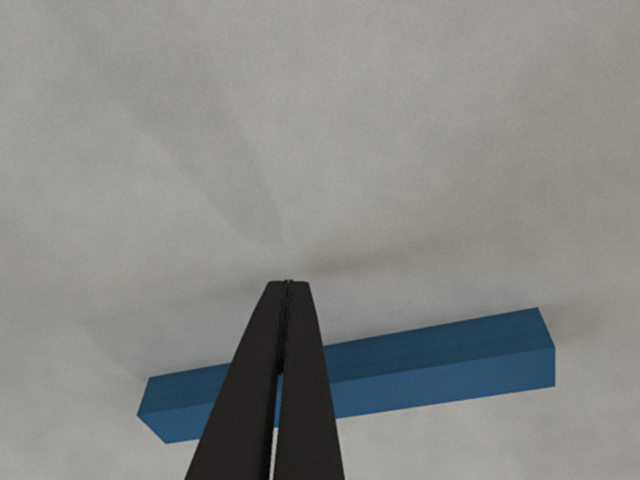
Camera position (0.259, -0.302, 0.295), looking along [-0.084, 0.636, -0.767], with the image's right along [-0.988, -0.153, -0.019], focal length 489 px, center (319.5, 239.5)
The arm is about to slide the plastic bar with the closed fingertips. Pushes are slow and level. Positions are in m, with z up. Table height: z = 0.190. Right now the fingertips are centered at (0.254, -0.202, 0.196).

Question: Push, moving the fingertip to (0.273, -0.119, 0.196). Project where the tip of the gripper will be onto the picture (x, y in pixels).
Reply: (216, 429)

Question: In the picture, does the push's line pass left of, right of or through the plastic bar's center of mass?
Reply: Left of it

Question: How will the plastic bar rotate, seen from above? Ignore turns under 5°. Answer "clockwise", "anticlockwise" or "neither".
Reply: anticlockwise

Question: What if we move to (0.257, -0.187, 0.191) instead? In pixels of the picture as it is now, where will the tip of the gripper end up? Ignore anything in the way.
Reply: (274, 309)

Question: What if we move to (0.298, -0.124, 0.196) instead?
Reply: (151, 416)
